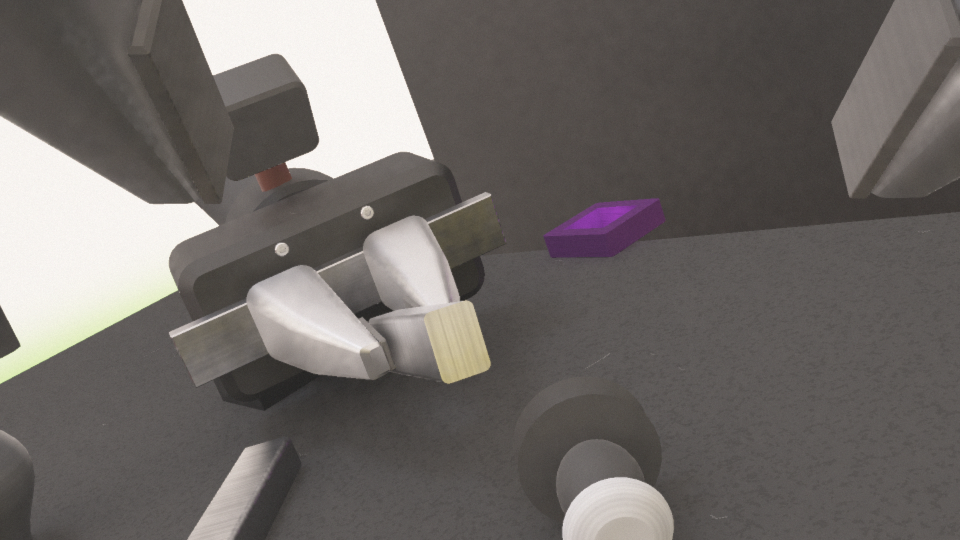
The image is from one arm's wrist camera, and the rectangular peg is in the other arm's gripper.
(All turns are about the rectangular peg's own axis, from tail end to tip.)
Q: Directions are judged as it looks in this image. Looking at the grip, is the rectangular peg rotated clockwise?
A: Yes
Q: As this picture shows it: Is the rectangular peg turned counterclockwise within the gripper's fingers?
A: No
